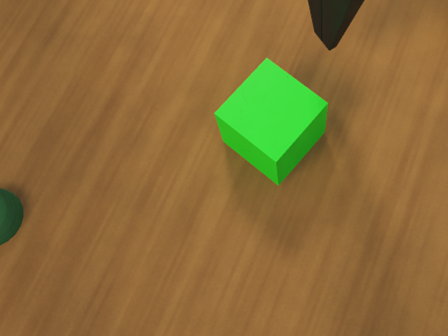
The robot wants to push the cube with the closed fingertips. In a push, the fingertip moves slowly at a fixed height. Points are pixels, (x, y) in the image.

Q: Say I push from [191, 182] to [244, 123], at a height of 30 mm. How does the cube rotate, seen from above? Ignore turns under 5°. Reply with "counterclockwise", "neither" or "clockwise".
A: clockwise
